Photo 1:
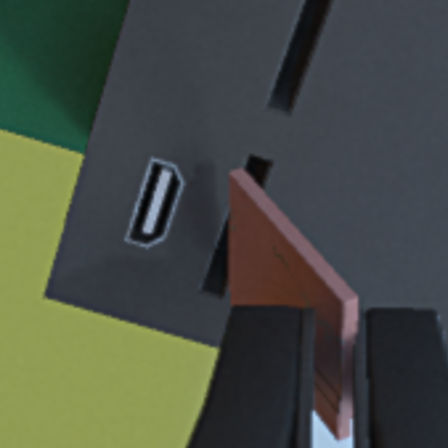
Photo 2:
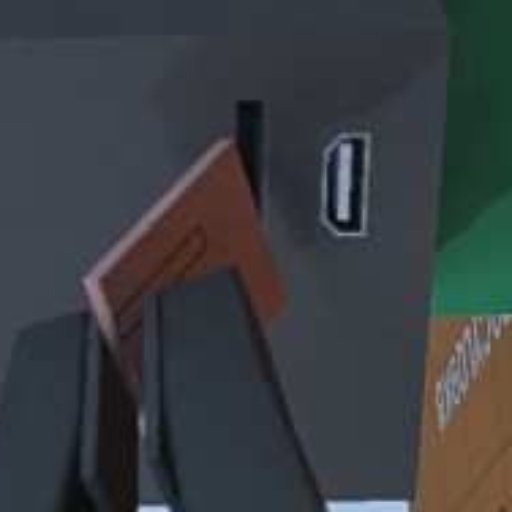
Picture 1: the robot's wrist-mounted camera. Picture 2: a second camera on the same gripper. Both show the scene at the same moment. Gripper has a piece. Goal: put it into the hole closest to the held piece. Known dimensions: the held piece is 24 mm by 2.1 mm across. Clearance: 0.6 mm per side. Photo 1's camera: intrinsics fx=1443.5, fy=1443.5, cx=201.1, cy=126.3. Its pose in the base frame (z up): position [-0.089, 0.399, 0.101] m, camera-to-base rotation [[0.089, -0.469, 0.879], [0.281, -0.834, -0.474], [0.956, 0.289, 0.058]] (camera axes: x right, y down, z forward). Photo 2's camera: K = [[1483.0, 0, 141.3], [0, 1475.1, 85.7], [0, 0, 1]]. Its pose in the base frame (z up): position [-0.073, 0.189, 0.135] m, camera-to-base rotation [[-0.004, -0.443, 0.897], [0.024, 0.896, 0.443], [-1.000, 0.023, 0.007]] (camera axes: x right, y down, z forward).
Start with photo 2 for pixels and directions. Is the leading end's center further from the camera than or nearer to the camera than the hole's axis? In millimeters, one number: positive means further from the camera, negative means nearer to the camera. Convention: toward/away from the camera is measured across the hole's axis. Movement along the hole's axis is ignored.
1.9
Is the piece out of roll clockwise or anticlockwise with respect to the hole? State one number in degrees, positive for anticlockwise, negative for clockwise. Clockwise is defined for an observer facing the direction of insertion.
18
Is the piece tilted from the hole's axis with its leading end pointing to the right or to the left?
Right
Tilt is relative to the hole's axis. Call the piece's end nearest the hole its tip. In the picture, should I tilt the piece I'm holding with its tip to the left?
Yes
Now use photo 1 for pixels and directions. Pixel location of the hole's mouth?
[234, 228]
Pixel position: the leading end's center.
[235, 237]
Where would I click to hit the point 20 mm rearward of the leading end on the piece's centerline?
[302, 318]
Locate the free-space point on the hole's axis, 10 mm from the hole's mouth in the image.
[229, 265]
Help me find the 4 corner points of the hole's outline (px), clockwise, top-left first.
[249, 155], [270, 162], [220, 297], [200, 291]
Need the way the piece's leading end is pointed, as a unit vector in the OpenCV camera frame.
[-0.44, -0.49, 0.76]
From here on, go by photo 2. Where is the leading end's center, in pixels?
[254, 221]
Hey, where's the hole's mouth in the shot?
[251, 187]
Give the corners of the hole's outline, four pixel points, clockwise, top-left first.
[239, 102], [264, 101], [262, 268], [238, 269]
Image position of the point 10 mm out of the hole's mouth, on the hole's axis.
[256, 228]
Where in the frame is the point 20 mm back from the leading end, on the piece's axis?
[177, 310]
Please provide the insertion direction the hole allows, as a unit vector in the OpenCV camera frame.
[0.00, -0.44, 0.90]
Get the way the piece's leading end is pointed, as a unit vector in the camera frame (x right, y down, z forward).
[0.51, -0.46, 0.73]
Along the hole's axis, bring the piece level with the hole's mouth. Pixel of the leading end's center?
[251, 200]
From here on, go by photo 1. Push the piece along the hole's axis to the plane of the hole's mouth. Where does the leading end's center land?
[237, 218]
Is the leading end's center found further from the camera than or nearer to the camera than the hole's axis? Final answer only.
Nearer
